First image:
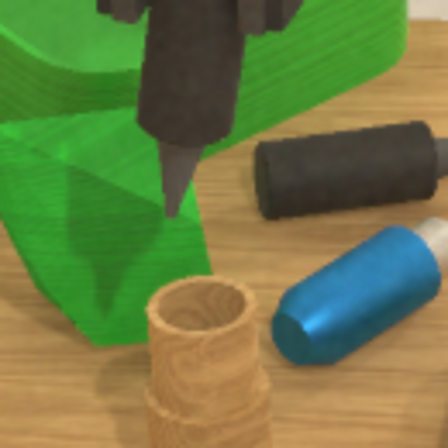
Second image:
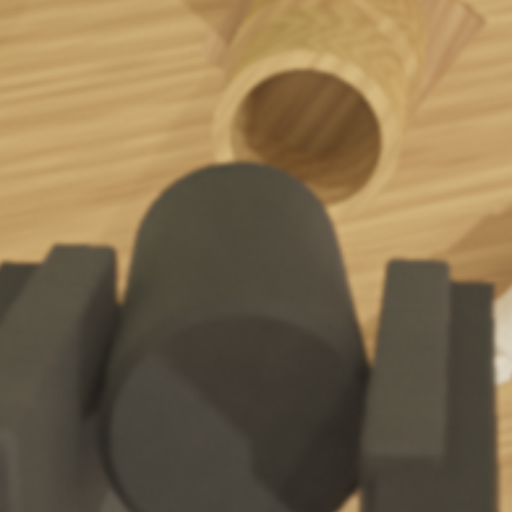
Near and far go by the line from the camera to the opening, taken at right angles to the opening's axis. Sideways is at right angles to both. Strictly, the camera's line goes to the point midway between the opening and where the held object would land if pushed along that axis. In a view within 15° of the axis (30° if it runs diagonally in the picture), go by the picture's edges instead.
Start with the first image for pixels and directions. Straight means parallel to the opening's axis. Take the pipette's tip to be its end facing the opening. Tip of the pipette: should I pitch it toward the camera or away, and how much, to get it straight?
Away, 3.6°

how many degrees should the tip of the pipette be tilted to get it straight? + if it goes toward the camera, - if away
-3.6°

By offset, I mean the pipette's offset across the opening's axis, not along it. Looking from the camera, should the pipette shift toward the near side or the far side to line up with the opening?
Near side

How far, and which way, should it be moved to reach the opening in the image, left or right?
5 mm right

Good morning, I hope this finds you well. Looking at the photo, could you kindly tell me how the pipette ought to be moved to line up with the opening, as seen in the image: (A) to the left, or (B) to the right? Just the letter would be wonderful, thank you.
B

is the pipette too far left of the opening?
yes

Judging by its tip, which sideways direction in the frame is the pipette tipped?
Left

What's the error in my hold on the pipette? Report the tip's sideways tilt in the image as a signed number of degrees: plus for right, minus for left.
-11.0°
